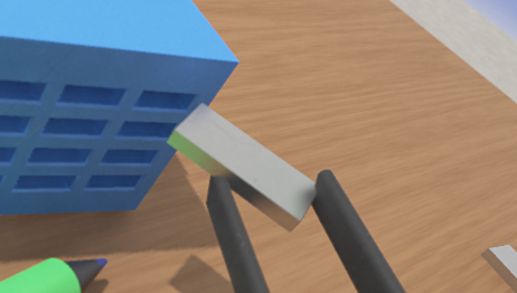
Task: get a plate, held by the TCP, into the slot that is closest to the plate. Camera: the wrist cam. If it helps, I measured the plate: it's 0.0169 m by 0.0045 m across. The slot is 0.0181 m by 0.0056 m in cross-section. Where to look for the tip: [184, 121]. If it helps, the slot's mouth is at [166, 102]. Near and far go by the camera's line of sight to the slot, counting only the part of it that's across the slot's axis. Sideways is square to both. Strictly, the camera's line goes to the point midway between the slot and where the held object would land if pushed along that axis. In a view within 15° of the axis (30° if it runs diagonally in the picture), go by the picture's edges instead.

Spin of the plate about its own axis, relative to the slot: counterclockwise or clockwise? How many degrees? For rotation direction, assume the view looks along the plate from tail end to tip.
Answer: 3.7° counterclockwise
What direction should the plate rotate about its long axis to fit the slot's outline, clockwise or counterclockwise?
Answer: clockwise
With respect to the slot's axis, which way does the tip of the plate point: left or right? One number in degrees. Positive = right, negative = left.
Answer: -20.5
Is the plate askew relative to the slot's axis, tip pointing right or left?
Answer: left
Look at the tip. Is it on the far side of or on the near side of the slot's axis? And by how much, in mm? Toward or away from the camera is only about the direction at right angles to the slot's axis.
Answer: 2.8 mm to the near side
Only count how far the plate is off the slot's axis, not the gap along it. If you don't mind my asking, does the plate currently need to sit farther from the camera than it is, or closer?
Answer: farther
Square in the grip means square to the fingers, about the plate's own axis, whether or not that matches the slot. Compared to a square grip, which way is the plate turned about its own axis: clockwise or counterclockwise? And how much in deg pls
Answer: 30.9° clockwise
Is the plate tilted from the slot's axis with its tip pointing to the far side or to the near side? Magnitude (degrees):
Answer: 27.8° to the near side
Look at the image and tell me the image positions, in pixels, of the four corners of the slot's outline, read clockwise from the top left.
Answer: [144, 92], [198, 96], [187, 111], [134, 108]
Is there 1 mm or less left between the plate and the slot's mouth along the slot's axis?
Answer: no
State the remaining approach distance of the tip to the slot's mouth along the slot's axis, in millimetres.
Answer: 10.3 mm
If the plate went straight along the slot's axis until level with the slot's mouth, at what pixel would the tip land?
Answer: [166, 94]
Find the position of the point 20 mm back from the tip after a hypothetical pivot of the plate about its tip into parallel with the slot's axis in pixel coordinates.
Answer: [222, 180]
